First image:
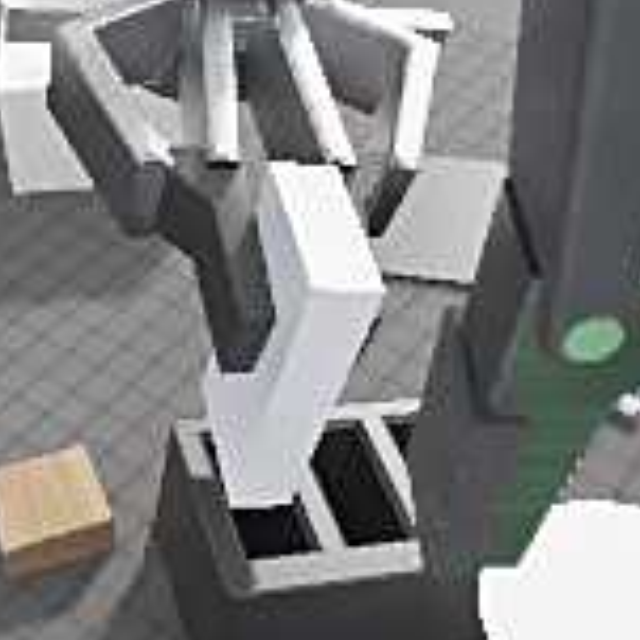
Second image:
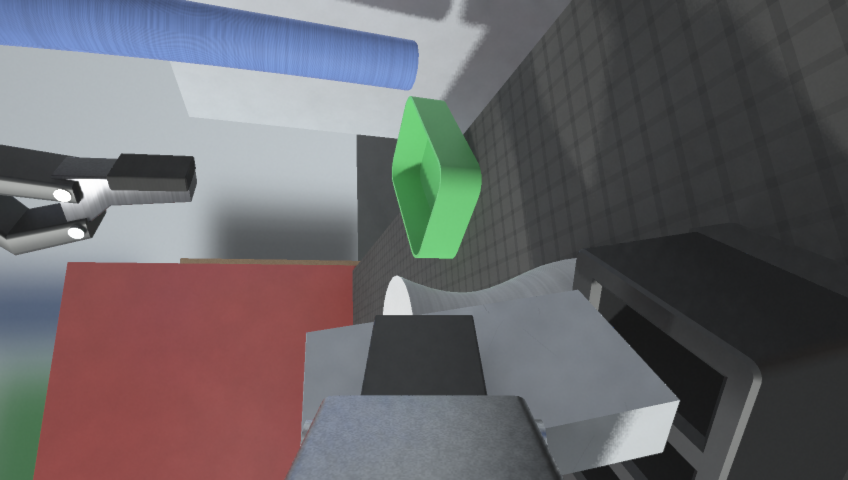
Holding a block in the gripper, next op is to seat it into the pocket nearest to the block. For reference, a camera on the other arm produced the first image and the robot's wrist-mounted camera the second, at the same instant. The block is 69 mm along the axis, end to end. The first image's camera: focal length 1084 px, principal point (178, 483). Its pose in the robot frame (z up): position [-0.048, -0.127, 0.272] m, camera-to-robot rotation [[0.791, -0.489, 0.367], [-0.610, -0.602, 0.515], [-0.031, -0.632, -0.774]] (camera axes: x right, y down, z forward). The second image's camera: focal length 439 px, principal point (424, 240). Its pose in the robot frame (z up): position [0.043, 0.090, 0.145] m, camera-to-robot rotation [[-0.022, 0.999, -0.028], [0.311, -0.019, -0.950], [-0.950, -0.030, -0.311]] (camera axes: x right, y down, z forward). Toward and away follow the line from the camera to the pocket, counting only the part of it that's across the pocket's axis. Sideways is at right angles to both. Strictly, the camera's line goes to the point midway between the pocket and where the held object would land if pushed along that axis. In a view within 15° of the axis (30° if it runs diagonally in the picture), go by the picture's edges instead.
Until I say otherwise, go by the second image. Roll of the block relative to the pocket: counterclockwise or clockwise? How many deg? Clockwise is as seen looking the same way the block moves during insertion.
4.1 deg clockwise
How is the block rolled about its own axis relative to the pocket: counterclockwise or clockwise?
clockwise
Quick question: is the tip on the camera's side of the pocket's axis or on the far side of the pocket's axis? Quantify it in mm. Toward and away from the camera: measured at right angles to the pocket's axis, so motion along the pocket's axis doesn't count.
6.8 mm to the camera's side
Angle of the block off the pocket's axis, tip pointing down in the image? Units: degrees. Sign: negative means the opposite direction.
1.9
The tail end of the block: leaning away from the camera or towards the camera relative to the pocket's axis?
away
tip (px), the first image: (243, 444)
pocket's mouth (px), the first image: (257, 489)
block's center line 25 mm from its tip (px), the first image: (268, 376)
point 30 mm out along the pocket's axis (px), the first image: (282, 405)
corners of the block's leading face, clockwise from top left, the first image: (201, 387), (256, 387), (288, 505), (229, 507)
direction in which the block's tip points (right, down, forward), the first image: [-0.19, 0.60, 0.78]
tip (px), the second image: (615, 360)
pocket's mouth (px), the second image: (640, 353)
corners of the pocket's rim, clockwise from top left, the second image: (595, 287), (716, 378), (697, 439), (588, 336)
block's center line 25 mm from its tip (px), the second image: (513, 379)
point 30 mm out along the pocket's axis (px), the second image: (533, 378)
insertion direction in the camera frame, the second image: [0.96, -0.13, 0.25]
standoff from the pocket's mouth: 12.0 mm
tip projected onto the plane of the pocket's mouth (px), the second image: (658, 350)
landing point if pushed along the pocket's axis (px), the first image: (234, 476)
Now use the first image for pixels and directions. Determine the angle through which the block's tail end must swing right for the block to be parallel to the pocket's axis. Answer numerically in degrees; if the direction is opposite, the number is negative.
-3.9
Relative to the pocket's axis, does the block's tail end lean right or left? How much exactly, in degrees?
3.9 deg right
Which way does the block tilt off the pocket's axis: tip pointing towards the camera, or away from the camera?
away
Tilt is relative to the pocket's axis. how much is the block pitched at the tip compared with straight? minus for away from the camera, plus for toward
-3.2°
